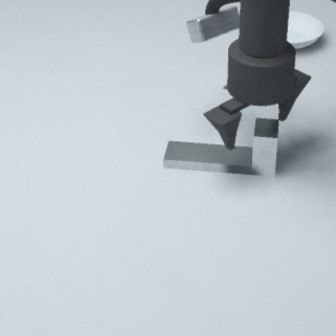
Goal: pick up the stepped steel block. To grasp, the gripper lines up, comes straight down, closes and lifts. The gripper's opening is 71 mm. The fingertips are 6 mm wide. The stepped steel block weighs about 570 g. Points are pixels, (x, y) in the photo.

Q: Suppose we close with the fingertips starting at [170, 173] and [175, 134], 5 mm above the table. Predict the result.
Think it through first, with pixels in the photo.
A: Way in: clear.
The fingers overlap it by 6 mm from their tips.
Width at the pads: 34 mm
Once gripped, the pads press on it about 5° from head-on.
Weight: about 570 g
Center of mass: [239, 152], 69 mm horizontally from the middle of where it's gripped
That's more twist than the pads can resist.
Answer: It swings in the fingers, since they grip too far from its center of mass.
